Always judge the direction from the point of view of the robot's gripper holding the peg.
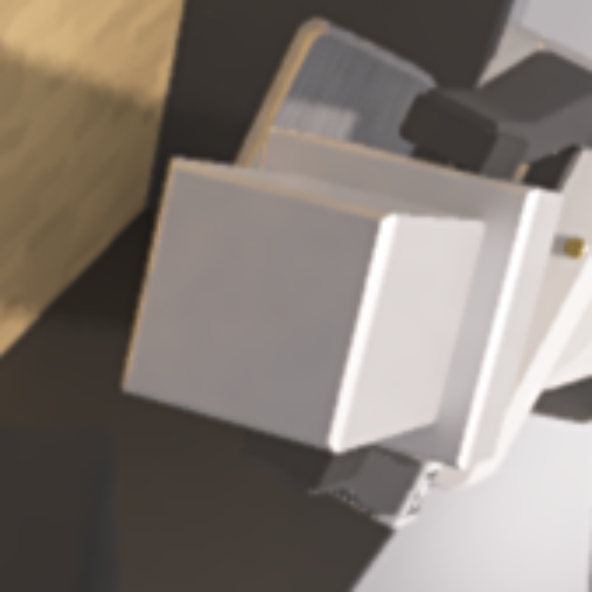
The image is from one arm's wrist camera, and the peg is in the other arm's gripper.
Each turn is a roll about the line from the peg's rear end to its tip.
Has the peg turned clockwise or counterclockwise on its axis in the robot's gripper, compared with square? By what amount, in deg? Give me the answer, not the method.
13.7° clockwise
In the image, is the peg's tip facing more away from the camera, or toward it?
toward
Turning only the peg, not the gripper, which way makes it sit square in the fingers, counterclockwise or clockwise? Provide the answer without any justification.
counterclockwise
